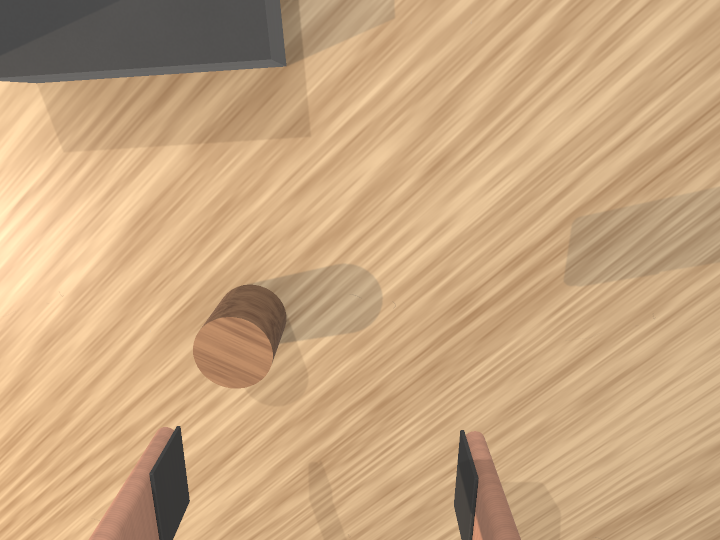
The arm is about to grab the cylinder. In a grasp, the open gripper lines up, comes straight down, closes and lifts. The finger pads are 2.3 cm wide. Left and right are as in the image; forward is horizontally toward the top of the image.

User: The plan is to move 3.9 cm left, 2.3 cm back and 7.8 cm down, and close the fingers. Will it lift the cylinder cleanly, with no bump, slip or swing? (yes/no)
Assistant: no

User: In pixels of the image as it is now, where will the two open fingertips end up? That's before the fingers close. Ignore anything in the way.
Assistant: (161, 380) and (326, 383)

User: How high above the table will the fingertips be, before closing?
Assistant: 1.7 cm
